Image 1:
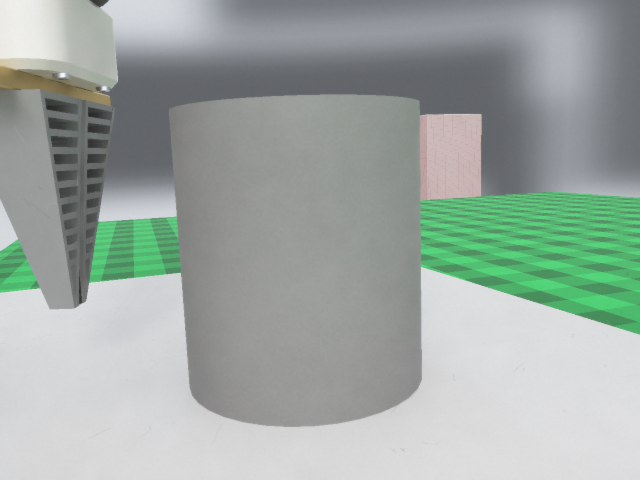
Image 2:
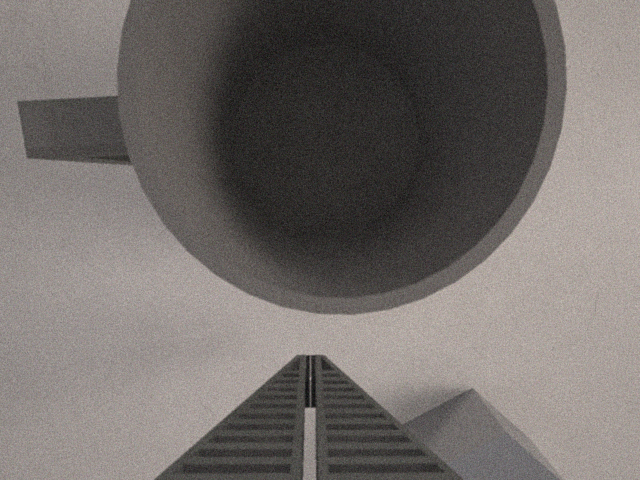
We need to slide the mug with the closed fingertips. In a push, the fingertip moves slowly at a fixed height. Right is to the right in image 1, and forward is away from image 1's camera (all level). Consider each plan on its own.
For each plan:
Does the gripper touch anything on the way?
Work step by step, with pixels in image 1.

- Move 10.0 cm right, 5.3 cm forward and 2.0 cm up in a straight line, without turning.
Path of the gripper's tip: (68, 305) to (338, 222)
Height above the table: 2.6 cm to 4.6 cm
After 3.9 cm, a finger hits the mug at (177, 113).
Answer: Yes.

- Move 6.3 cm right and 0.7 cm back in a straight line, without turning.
Path of the gripper's tip: (68, 305) to (239, 304)
Height above the table: 2.6 cm to 2.6 cm
After 3.4 cm, a finger hits the mug at (178, 113).
Answer: Yes.

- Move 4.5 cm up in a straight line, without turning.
Path of the gripper's tip: (68, 305) to (55, 178)
Height above the table: 2.6 cm to 7.1 cm
Nothing is in the way.
Answer: No.
